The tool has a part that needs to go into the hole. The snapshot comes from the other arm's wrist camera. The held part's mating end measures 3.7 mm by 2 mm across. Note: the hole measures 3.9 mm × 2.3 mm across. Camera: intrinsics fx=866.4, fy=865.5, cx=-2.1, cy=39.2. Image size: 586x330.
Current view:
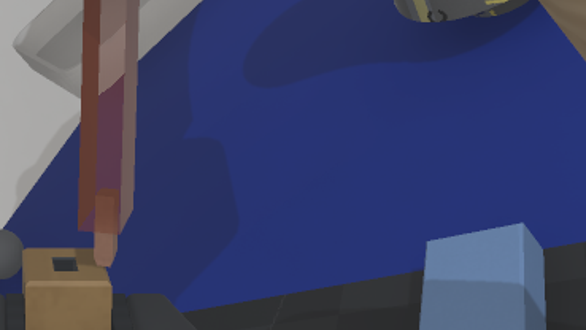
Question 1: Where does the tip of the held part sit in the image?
[105, 262]
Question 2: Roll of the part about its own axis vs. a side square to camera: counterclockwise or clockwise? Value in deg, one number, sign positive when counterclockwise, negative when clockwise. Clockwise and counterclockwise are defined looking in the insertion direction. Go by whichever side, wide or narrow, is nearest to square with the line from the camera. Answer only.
-9
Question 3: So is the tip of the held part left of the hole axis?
No
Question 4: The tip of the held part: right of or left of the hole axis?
Right
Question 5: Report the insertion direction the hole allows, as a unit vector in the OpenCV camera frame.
[0.00, 0.99, 0.11]
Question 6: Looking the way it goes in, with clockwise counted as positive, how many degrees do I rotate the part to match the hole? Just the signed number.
-16
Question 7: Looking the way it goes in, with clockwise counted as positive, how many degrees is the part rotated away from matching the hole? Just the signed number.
+16
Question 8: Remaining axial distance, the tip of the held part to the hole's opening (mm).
0.2 mm
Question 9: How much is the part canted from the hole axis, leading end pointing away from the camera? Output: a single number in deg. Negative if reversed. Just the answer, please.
-2
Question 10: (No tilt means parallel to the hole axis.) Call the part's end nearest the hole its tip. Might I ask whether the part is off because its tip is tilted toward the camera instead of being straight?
Yes
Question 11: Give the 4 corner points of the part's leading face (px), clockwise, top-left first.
[101, 258], [113, 259], [110, 267], [97, 265]
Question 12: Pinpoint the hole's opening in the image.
[64, 264]
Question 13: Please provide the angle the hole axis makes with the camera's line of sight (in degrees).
69
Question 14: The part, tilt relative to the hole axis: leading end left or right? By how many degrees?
1° left
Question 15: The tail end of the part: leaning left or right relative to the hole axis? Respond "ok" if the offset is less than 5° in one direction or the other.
ok
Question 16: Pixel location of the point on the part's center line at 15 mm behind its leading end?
[109, 128]
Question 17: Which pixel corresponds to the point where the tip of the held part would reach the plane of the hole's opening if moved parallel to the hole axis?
[105, 264]
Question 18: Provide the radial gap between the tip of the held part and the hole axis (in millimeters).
4.5
